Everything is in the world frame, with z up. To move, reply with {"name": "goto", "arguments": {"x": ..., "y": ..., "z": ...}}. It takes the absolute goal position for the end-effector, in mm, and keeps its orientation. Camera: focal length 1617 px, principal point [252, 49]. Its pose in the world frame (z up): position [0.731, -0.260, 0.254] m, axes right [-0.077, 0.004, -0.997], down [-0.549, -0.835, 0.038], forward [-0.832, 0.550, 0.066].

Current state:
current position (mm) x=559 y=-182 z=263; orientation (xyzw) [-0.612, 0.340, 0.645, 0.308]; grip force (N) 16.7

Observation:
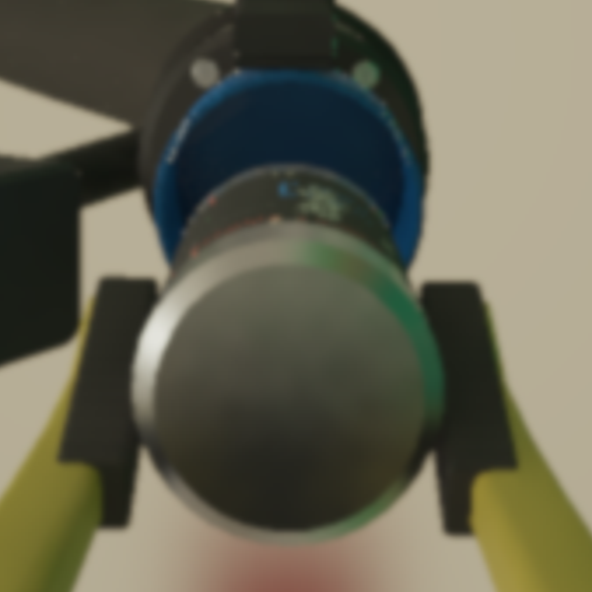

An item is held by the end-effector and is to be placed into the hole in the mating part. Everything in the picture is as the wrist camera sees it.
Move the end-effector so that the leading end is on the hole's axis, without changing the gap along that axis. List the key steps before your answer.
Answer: Now at x=559 y=-182 z=263
Move by x=2 y=3 z=0
x: 559 + 2 = 561
y: -182 + 3 = -179
z: 263 + 0 = 263
Answer: {"name": "goto", "arguments": {"x": 561, "y": -179, "z": 263}}
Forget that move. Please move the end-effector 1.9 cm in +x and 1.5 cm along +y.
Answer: {"name": "goto", "arguments": {"x": 578, "y": -167, "z": 263}}
